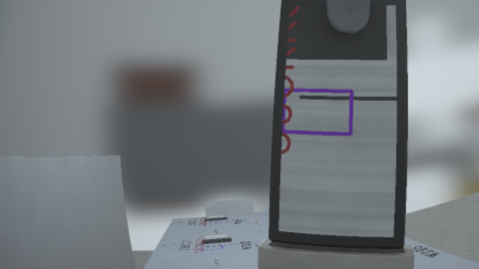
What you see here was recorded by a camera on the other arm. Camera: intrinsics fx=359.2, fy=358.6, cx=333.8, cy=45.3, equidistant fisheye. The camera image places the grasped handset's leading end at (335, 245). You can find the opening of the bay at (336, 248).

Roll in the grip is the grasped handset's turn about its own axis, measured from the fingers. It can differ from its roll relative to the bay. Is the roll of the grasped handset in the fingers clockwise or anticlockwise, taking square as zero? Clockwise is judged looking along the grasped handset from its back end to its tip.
Clockwise
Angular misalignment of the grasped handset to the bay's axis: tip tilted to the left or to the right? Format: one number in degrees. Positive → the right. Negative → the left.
0
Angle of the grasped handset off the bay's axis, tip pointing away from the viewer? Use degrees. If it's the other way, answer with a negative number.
0
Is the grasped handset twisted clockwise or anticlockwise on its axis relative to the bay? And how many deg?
0°
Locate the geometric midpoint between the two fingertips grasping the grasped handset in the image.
(340, 37)
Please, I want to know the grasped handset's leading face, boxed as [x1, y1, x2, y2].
[271, 237, 400, 248]
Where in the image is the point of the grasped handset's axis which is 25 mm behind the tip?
(338, 180)
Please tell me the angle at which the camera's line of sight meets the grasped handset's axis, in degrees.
74°
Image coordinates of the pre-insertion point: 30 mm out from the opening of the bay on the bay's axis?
(338, 170)
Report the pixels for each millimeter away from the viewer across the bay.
0.8
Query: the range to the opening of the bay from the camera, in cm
13.8 cm
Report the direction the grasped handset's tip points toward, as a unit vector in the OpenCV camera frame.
[-0.03, 0.96, -0.27]
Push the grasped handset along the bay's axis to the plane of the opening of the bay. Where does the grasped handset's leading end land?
(335, 248)
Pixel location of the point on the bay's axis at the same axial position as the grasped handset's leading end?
(336, 245)
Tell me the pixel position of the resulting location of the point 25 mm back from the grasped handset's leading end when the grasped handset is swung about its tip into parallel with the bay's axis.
(337, 180)
